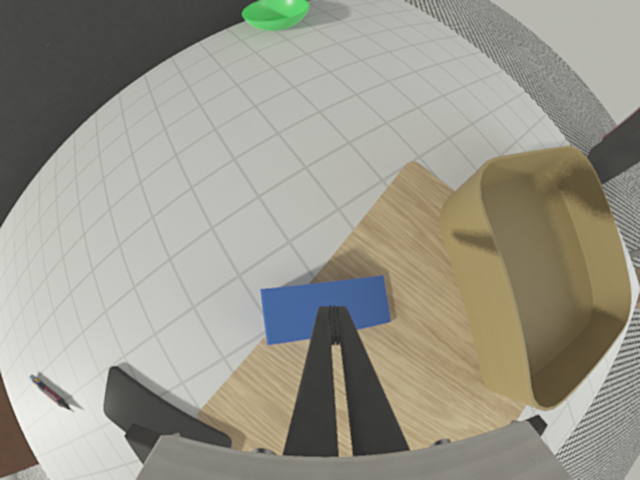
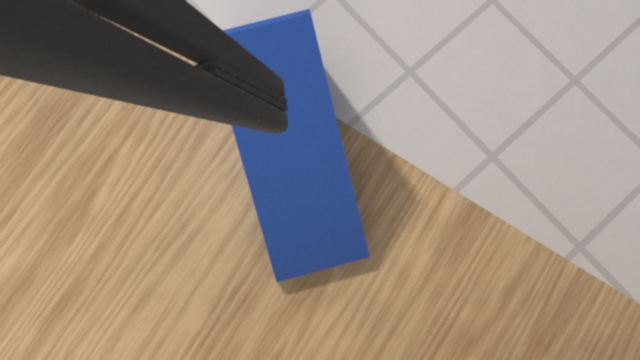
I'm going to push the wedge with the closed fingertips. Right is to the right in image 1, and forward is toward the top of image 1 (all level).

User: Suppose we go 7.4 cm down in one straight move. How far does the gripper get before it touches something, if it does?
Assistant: About 5.0 cm
